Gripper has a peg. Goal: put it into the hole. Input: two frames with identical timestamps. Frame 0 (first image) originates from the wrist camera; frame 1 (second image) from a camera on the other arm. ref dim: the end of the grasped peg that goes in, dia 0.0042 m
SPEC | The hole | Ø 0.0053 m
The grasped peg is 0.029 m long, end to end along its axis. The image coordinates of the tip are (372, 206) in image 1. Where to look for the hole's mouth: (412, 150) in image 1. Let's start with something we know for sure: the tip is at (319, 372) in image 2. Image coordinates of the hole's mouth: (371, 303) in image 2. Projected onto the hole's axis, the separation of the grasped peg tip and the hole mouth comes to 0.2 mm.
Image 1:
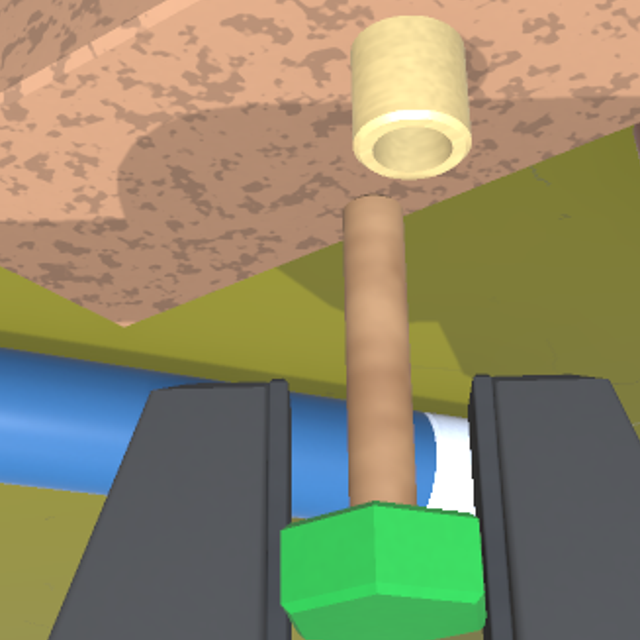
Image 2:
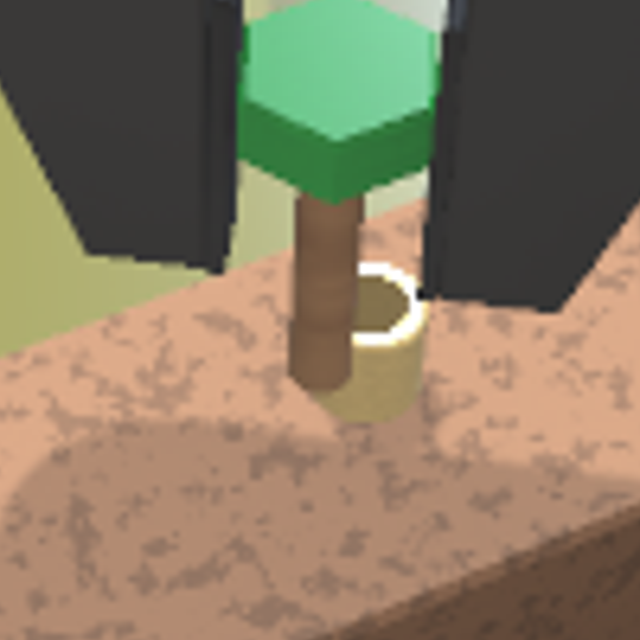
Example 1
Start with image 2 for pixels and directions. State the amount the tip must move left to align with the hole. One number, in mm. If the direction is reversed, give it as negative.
-3.1
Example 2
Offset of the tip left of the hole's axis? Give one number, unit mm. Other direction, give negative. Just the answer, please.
3.1
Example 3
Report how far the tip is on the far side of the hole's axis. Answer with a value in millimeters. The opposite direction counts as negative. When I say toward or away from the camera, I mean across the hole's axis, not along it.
-6.4
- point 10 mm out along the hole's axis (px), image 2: (379, 203)
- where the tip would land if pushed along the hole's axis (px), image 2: (319, 374)
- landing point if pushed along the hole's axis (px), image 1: (372, 204)
